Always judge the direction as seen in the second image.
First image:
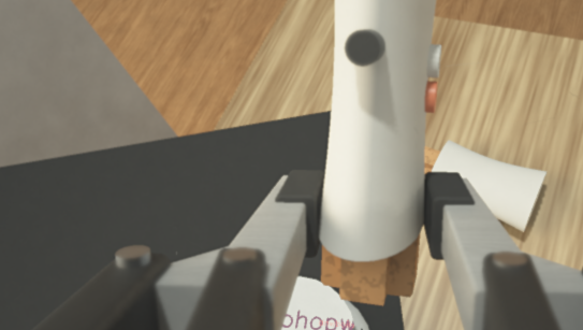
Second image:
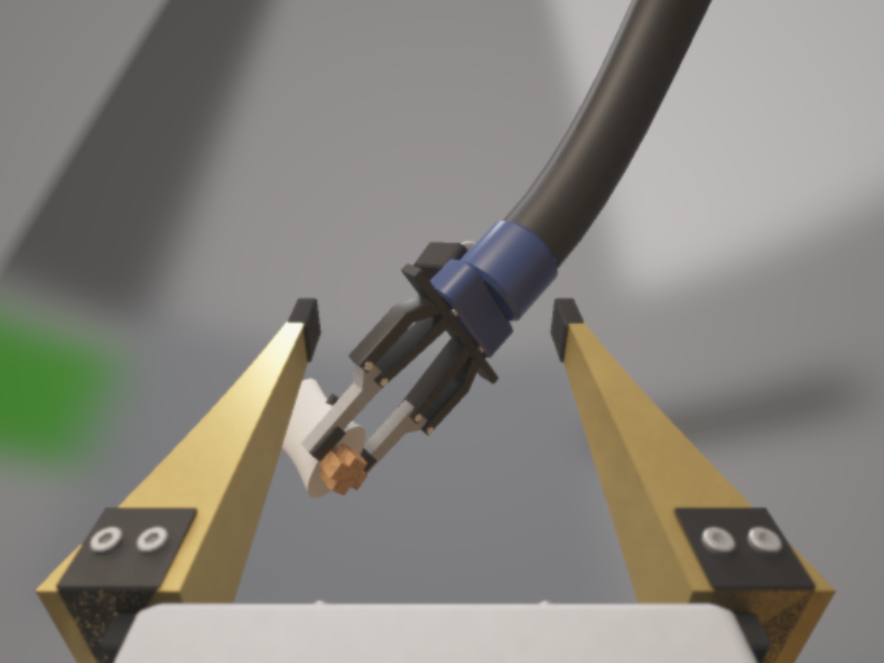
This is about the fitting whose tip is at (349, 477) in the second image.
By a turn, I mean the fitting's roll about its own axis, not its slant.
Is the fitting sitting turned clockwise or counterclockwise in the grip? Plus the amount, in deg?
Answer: counterclockwise, 9 deg
